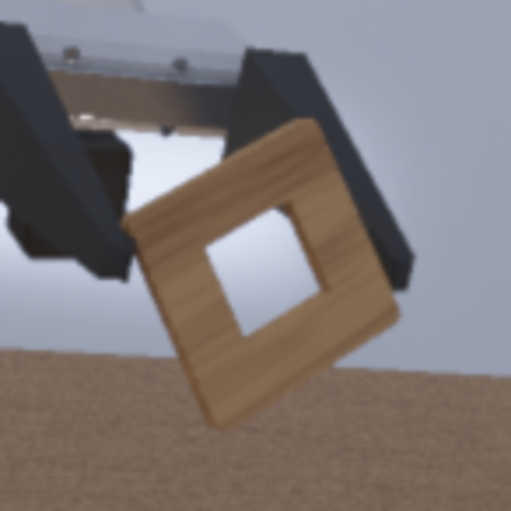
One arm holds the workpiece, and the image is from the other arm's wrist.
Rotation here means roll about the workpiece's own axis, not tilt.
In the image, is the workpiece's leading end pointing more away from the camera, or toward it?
toward

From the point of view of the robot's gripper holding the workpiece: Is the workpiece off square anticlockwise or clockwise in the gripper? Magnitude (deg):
30 degrees clockwise
